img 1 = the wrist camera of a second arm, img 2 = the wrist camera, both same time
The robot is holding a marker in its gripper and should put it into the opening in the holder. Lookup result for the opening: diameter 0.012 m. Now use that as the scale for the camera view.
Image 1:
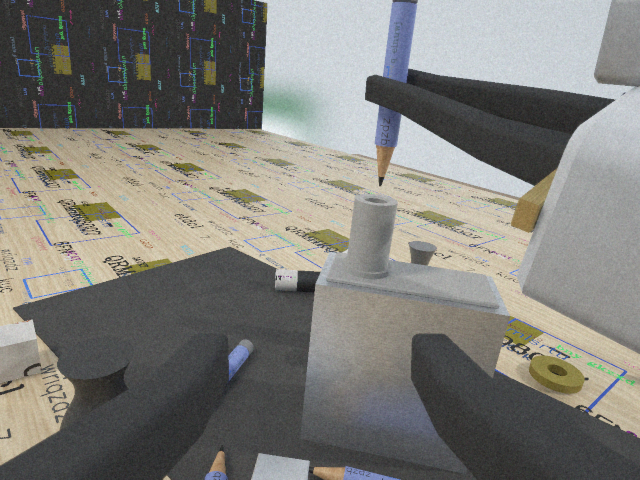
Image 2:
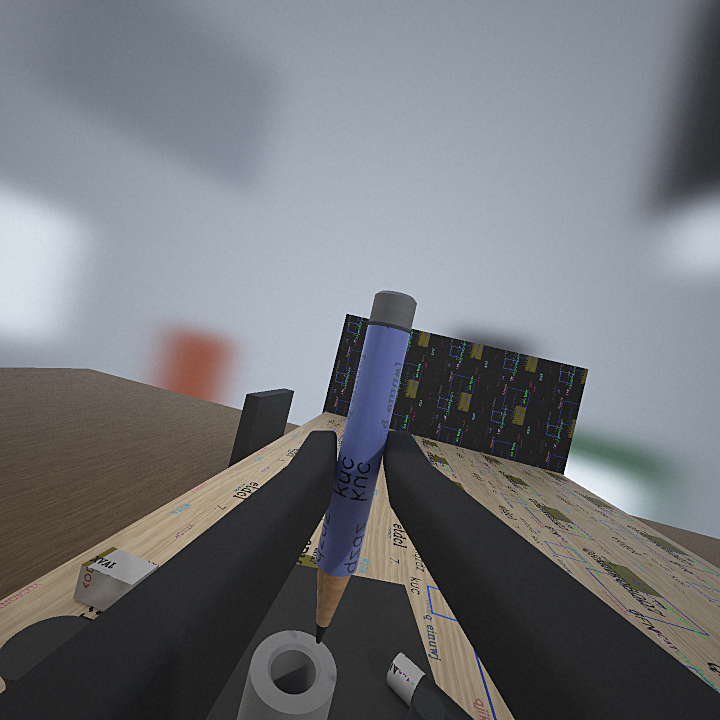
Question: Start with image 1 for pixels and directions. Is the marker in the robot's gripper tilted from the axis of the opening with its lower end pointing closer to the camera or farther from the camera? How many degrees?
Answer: farther, 1°
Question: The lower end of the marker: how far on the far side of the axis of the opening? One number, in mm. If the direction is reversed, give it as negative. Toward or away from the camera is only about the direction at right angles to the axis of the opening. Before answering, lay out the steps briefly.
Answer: Image 1: lower end at [380, 186], opening at [376, 199]
Image 2: lower end at [318, 641], opening at [294, 667]
Let g be the gap along the axis, d the offset away from image 1's camera, and s the offset to the right in image 1
s ≈ 1.1 mm
In image 1 it looks 7.1 mm out along the axis: 0.97 g + 0.25 d = 7.1
In image 2 it looks 4.6 mm across the axis (right is positive): 0.8 d + 0.6 s = 4.6
Solving: g = 6.1 mm, d = 4.9 mm
Final answer: 4.9
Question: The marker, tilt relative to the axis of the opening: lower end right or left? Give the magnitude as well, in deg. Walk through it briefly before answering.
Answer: Lower end at [380, 186]
50 mm back along its center line: [393, 86]
If it were straight, that would be at [394, 86]
The difference has a component of 1.0 px left
At about 2.07 px/mm, that's 1.0 / 2.07 = 0.5 mm
Its rear end leans asin(0.5 / 50) = 1° that way, so its lower end points right
Final answer: right, 1°
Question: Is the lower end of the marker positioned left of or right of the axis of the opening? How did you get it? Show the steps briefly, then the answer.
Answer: Lower end at [380, 186], opening at [376, 199]
Gap along the axis ≈ 6.1 mm
Pushed straight in, it lands at [378, 197]
Its miss has a component of 2.1 px right
Scale that way ≈ 1.91 px/mm
Offset = 2.1 / 1.91 = 1.1 mm
Final answer: right
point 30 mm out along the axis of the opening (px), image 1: [384, 141]
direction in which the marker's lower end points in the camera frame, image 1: [-0.08, 0.93, 0.36]
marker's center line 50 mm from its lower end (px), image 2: [359, 458]
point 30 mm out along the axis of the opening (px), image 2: [322, 554]
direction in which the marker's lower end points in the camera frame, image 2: [-0.22, 0.97, -0.01]
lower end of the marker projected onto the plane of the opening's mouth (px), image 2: [312, 664]
